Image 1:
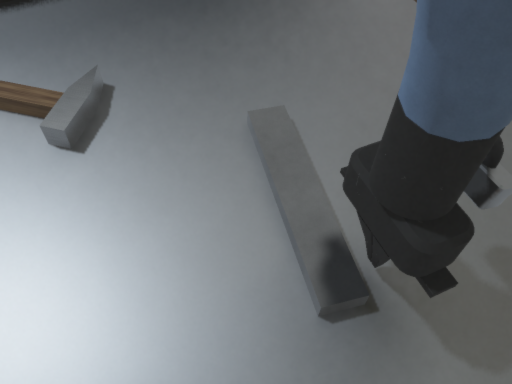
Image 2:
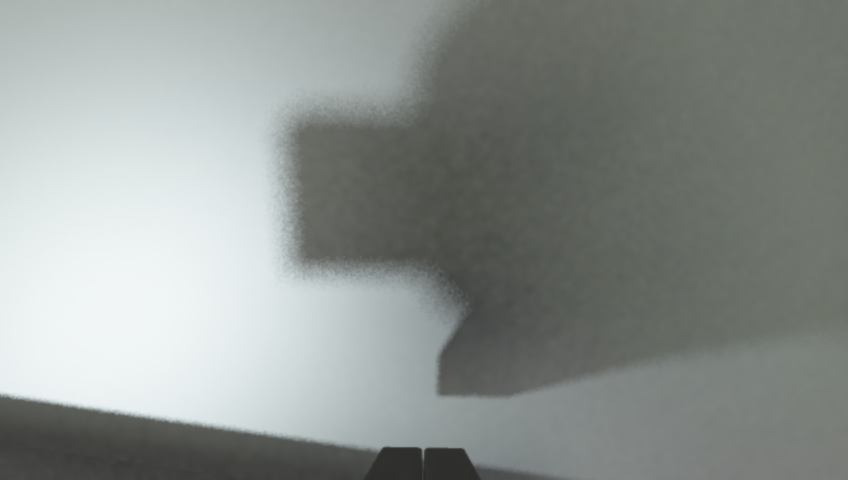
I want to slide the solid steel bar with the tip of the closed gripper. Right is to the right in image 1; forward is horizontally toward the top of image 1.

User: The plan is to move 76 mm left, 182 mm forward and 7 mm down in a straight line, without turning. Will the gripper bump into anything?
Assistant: Yes
